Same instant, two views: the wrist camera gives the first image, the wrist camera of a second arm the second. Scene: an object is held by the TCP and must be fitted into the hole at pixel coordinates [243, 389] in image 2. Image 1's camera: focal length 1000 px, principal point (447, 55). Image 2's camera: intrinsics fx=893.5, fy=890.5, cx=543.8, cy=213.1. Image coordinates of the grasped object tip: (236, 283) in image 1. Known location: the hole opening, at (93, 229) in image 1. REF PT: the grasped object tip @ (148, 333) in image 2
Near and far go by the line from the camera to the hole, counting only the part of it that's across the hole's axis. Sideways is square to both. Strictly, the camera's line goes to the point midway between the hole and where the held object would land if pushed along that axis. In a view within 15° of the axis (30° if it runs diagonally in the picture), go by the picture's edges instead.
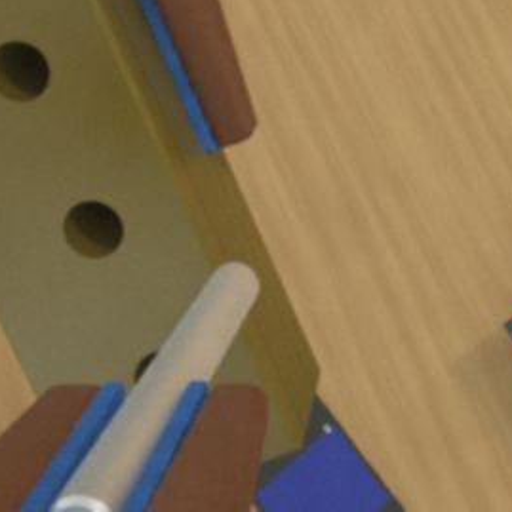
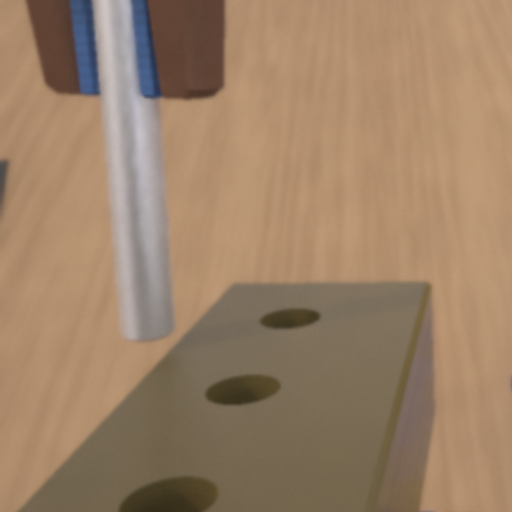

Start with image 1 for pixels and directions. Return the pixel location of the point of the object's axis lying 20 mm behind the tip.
(183, 367)
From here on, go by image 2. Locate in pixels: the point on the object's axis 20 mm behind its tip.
(134, 156)
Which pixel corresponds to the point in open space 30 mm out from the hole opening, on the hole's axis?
(218, 84)
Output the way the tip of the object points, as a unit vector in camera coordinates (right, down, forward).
[-0.04, 0.97, 0.25]
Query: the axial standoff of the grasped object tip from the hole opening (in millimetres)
1.5
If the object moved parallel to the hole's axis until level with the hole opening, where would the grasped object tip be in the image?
(149, 346)
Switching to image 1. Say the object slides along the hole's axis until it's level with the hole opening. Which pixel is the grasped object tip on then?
(238, 278)
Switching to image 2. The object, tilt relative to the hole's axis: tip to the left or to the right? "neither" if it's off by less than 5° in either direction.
neither
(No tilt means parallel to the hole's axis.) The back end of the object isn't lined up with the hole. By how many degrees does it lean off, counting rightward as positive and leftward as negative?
+1.6°
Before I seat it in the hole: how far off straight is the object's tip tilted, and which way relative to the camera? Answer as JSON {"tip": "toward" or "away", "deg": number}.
{"tip": "away", "deg": 1.5}
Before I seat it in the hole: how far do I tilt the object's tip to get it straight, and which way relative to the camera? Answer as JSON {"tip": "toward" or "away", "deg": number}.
{"tip": "toward", "deg": 1.5}
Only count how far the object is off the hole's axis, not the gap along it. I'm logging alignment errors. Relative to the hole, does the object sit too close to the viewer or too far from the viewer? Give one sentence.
It sits too far from the viewer.
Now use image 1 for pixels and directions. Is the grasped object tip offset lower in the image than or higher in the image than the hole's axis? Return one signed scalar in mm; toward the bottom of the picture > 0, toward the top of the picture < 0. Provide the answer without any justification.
6.0
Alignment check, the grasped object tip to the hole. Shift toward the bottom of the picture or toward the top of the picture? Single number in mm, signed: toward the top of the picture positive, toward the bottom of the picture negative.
6.0
